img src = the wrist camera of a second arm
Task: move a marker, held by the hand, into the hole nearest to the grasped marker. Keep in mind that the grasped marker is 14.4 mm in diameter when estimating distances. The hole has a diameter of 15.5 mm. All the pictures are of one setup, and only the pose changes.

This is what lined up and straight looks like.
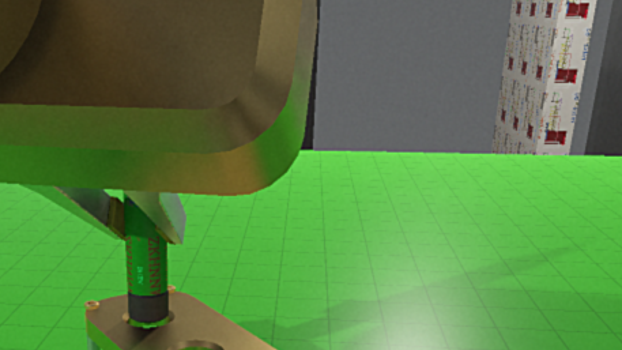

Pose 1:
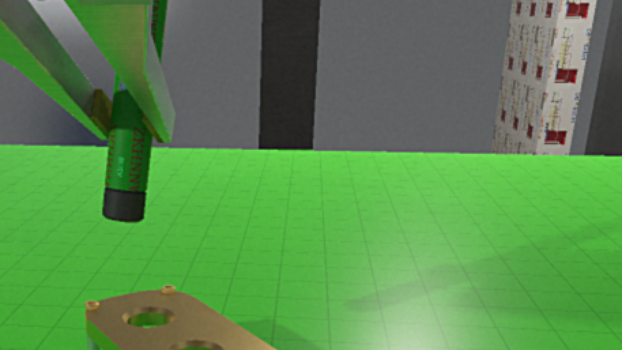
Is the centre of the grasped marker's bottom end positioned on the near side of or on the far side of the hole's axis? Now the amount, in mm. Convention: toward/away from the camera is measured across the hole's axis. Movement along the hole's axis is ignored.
2.7 mm to the far side
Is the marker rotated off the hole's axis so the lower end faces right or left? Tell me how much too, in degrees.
8.3° left
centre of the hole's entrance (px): (148, 316)
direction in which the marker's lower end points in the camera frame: [-0.13, 0.96, 0.26]

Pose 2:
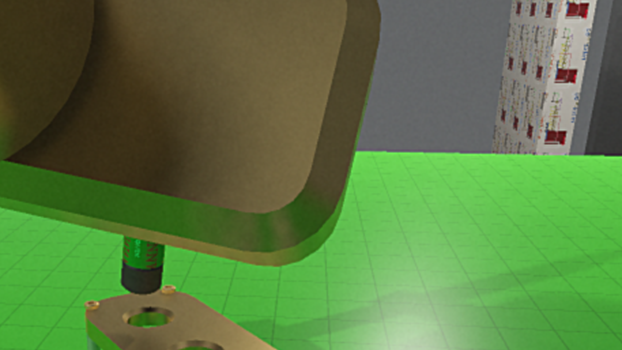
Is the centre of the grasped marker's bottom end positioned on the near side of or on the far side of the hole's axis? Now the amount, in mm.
0.9 mm to the far side
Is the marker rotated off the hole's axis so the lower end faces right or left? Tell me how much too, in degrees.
5.8° left
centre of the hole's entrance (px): (148, 316)
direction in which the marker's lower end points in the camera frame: [-0.11, 0.85, 0.51]
